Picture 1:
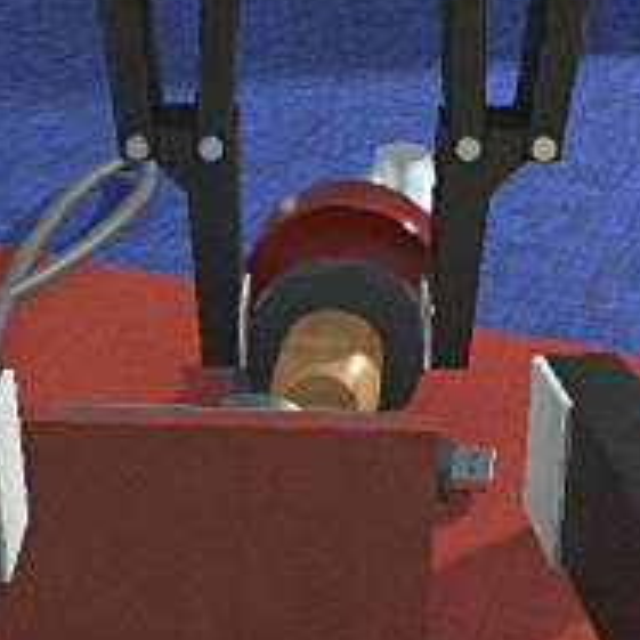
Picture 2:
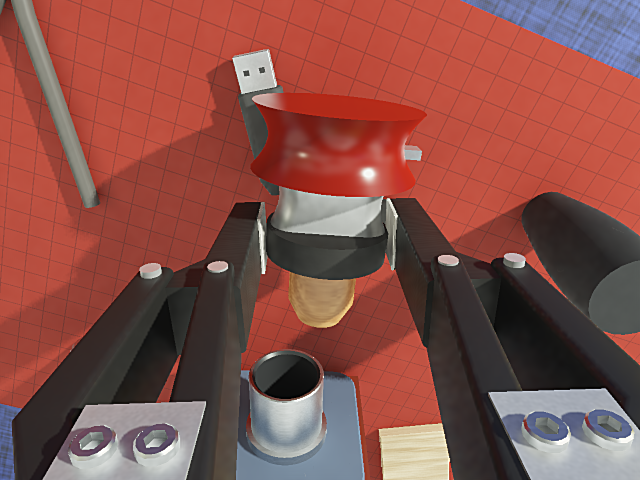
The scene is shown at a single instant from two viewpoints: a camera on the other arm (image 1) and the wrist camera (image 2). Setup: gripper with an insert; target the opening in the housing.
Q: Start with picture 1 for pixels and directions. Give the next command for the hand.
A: Tilt the insert's back end 4° left and 4° towards the camera, pivoting on its tip. Shift the insert 12 mm left and 2 mm towards the camera. Then slide it straight in.
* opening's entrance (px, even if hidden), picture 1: (254, 455)
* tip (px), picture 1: (320, 408)
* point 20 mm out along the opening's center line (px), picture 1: (263, 402)
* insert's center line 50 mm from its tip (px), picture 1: (342, 314)
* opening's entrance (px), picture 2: (286, 373)
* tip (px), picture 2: (319, 315)
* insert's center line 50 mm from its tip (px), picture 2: (332, 179)
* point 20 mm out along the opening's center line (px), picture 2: (286, 330)
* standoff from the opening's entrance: 24 mm
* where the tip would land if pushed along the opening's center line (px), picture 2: (317, 367)
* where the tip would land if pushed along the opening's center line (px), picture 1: (315, 472)

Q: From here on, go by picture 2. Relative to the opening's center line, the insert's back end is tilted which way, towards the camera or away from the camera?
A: away

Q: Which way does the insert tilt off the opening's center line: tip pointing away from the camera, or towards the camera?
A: towards
